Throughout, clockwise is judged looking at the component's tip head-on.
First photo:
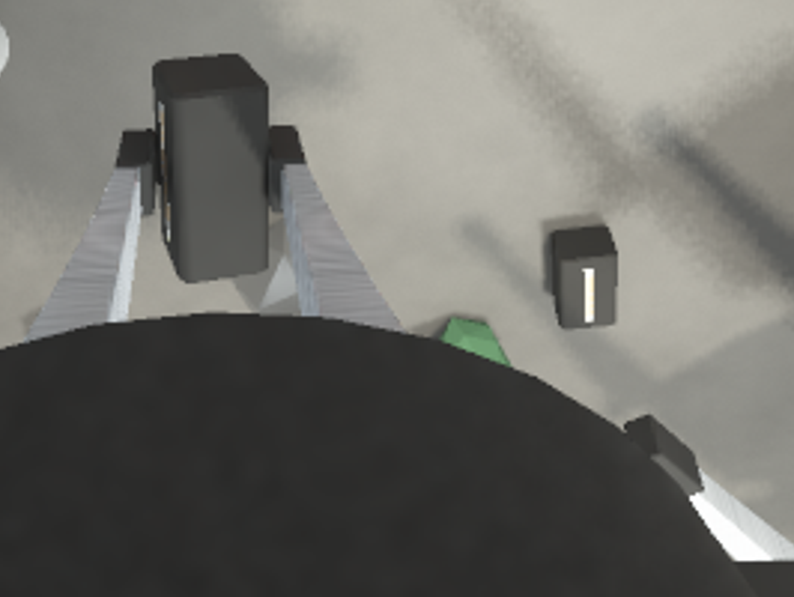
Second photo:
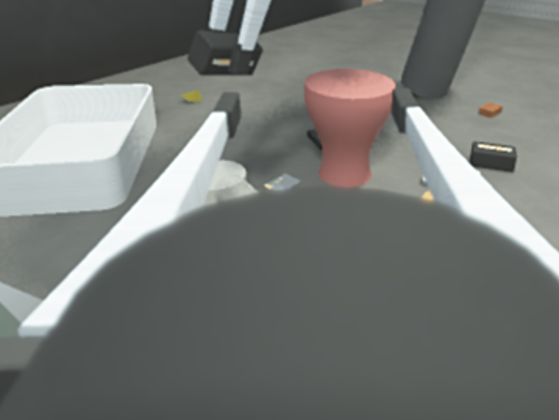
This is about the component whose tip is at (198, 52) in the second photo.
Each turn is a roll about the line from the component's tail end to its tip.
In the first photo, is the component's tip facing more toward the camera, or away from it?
Away

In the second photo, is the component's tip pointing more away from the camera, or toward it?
Toward

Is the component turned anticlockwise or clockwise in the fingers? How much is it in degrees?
Clockwise, 13°
